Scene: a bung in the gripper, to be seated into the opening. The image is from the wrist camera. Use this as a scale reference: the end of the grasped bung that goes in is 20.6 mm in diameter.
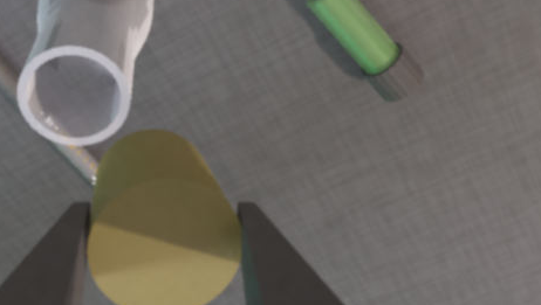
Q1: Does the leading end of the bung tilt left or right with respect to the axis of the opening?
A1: left

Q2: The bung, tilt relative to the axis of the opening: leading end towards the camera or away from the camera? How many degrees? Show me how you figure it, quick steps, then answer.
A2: Leading end at (151, 181)
20 mm back along its center line: (164, 240)
If it were straight, that would be at (149, 261)
The difference has a component of 20.4 px towards the camera
At about 5.45 px/mm, that's 20.4 / 5.45 = 3.7 mm
Its tail end leans asin(3.7 / 20) = 11° that way, so its leading end points away from the camera
Answer: away, 11°

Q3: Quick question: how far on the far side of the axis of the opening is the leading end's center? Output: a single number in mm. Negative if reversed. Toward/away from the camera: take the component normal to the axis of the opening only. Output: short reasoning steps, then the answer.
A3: Leading end at (151, 181), opening at (73, 97)
Gap along the axis ≈ 36.9 mm
Pushed straight in, it lands at (154, 83)
Its miss has a component of 24.9 px towards the camera
Scale that way ≈ 4.02 px/mm
Offset = 24.9 / 4.02 = 6.2 mm
Answer: -6.2

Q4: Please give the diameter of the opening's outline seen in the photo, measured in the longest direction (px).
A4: 95 px

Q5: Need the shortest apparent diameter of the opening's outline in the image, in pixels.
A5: 82 px

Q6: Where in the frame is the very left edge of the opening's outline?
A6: (26, 91)

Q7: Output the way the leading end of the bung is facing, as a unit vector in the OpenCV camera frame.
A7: [-0.11, -0.30, 0.95]

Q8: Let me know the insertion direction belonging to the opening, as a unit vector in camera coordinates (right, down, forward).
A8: [0.00, -0.46, 0.89]

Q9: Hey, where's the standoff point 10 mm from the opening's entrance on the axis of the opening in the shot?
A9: (68, 120)
